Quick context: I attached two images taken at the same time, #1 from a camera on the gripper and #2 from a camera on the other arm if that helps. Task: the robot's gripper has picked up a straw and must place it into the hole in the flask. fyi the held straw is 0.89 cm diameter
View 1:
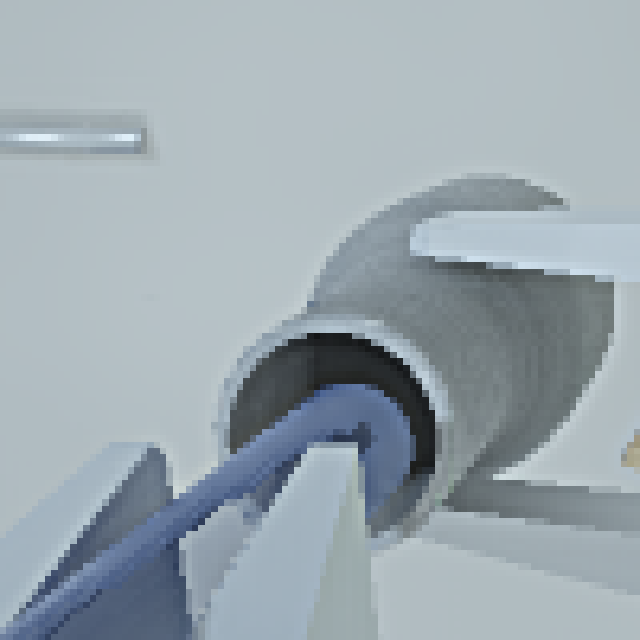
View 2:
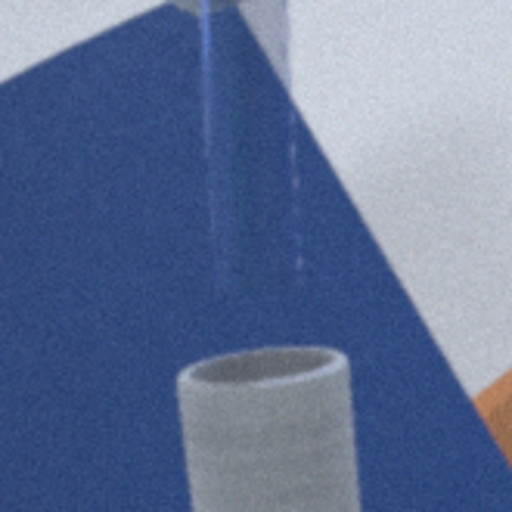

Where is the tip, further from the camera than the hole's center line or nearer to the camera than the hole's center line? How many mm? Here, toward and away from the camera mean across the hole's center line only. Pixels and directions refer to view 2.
3.3 mm nearer

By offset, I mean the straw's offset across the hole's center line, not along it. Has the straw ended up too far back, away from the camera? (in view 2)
No

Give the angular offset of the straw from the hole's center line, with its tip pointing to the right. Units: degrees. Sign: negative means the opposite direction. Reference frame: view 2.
-0.1

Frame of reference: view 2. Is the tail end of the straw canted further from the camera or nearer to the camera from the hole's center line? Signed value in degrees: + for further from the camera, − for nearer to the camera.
0.2
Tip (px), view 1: (350, 446)
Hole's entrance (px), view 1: (332, 439)
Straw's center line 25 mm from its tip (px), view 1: (270, 518)
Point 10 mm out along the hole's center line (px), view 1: (304, 463)
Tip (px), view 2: (259, 288)
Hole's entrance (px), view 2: (262, 365)
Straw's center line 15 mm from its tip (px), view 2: (250, 144)
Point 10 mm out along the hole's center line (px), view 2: (254, 273)
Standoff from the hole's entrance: 8.8 mm
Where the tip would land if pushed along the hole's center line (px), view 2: (266, 371)
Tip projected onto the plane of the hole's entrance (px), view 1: (373, 425)

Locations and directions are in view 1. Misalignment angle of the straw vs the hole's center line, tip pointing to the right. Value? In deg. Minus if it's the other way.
0.2
